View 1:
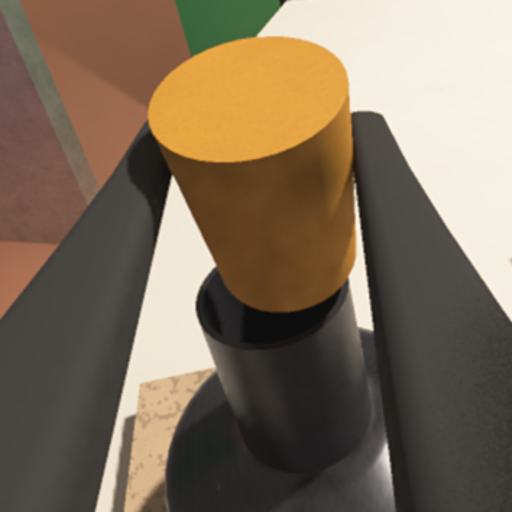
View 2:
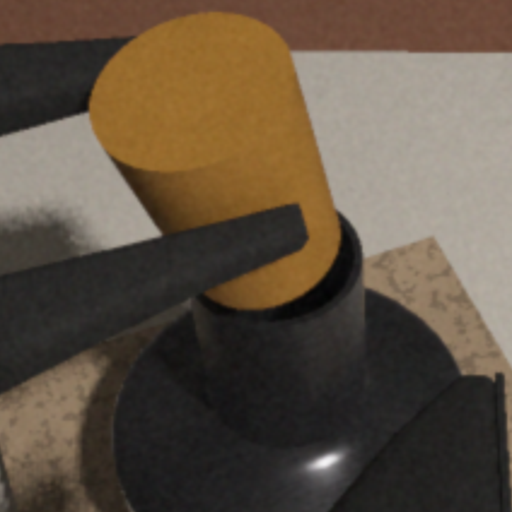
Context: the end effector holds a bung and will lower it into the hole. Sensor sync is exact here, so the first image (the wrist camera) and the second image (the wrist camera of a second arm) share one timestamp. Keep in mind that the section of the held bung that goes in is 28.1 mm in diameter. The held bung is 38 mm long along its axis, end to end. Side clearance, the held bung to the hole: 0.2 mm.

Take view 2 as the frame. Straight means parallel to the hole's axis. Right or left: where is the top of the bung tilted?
left

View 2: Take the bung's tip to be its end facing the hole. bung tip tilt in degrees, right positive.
11

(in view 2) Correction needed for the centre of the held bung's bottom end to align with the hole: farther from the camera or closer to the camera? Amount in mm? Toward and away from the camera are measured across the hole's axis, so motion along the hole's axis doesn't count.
farther, 5.5 mm

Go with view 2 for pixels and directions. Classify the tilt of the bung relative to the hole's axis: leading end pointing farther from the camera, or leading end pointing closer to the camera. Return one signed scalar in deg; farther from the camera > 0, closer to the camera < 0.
3
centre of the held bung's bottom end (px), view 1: (287, 252)
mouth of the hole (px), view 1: (271, 288)
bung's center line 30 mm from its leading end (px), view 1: (257, 132)
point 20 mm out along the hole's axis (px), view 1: (249, 209)
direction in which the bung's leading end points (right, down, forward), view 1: [0.16, 0.71, 0.68]
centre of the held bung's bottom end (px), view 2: (263, 243)
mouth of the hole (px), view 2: (273, 257)
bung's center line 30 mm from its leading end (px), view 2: (208, 125)
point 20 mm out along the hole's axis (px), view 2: (263, 178)
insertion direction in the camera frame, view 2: [-0.03, 0.59, 0.80]
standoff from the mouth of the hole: 10.3 mm
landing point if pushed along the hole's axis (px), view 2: (268, 282)
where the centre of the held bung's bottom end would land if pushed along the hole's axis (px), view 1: (297, 292)
